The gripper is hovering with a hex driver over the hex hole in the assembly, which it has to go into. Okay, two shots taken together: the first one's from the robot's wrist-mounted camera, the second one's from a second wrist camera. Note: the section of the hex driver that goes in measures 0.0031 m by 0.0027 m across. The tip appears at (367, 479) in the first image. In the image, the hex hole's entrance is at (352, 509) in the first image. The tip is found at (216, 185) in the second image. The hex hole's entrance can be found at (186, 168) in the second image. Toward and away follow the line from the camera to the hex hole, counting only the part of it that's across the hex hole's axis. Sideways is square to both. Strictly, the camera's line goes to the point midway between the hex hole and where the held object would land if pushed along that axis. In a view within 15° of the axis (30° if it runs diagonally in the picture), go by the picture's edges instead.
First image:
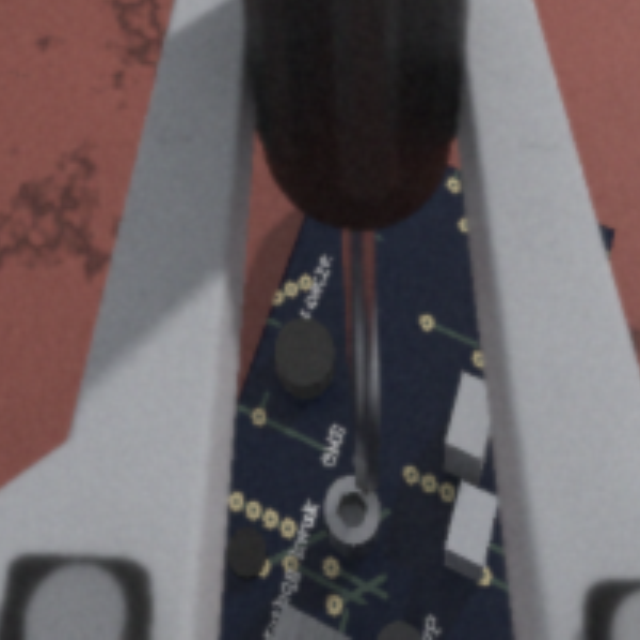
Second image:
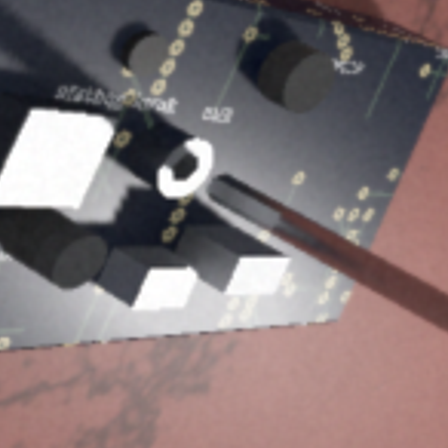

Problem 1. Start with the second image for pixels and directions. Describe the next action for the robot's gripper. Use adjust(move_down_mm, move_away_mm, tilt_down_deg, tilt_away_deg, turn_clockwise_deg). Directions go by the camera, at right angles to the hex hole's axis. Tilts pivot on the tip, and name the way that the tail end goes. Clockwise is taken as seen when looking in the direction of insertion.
adjust(0.0, -2.9, 0, 0, 20)
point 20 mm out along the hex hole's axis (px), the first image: (349, 442)
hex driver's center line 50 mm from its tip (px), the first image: (360, 282)
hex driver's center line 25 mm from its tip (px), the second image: (395, 284)
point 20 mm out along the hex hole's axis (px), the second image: (327, 247)
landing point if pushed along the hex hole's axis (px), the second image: (202, 177)
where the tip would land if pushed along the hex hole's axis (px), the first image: (367, 486)
